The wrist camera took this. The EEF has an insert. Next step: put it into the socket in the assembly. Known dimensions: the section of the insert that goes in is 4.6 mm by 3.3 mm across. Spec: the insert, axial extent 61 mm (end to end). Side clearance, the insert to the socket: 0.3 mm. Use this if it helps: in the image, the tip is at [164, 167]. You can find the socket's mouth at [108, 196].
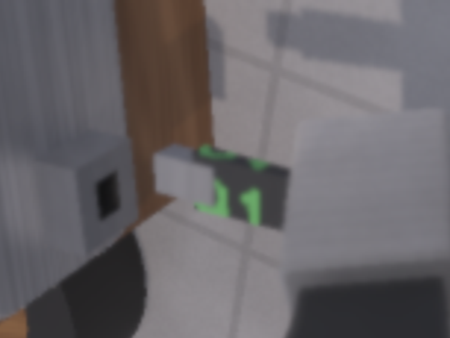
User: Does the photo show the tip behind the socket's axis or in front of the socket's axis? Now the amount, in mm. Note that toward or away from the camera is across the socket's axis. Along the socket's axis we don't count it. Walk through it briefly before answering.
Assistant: Tip at [164, 167], socket at [108, 196]
Gap along the axis ≈ 8.9 mm
Pushed straight in, it lands at [101, 152]
Its miss has a component of 18.6 px toward the viewer
Scale that way ≈ 5.4 px/mm
Offset = 18.6 / 5.4 = 3.4 mm
Final answer: in front, 3.4 mm
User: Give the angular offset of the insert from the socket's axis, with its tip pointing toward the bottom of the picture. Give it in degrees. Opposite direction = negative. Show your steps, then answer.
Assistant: Tip at [164, 167]
10 mm back along its center line: [237, 186]
If it were straight, that would be at [239, 185]
The difference has a component of 2.5 px toward the bottom of the picture
At about 9.29 px/mm, that's 2.5 / 9.29 = 0.3 mm
Its tail end leans asin(0.3 / 10) = 2° that way, so its tip points toward the top of the picture
Final answer: -2
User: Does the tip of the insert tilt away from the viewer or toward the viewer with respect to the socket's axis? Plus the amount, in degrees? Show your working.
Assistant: If it were straight, the insert would be seen about 55° from end-on
It's seen about 53° from end-on
Its tail end leans 55 - 53 = 2° toward the viewer, so its tip points away from the viewer
Final answer: away, 2°
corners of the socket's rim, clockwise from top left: [94, 183], [116, 169], [121, 208], [99, 222]
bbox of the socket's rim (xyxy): [94, 169, 121, 222]
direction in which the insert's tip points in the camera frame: [-0.89, -0.18, 0.42]
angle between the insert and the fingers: 64°
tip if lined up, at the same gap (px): [170, 211]
